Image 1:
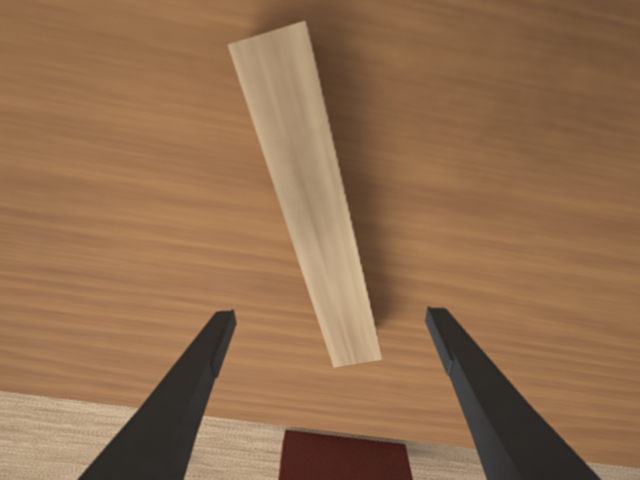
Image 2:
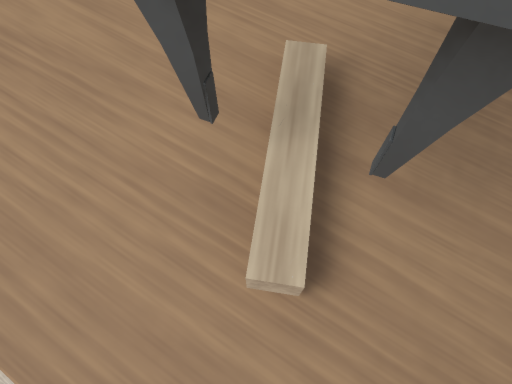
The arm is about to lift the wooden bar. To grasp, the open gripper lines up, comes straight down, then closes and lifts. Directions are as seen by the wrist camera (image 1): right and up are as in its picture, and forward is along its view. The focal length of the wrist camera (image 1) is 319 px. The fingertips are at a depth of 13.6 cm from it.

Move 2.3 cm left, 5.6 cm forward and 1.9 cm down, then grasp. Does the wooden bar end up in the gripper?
No.

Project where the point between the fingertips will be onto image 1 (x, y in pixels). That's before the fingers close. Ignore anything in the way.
(289, 325)

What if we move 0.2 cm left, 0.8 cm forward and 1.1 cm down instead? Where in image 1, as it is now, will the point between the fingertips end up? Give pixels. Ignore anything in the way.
(325, 334)

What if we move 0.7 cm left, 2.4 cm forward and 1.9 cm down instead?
(315, 340)

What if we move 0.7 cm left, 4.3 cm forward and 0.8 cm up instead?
(314, 282)

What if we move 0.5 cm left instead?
(318, 315)

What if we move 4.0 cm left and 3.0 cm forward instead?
(251, 301)

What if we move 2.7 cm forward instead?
(328, 302)

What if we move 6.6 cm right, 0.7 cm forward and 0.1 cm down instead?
(476, 314)
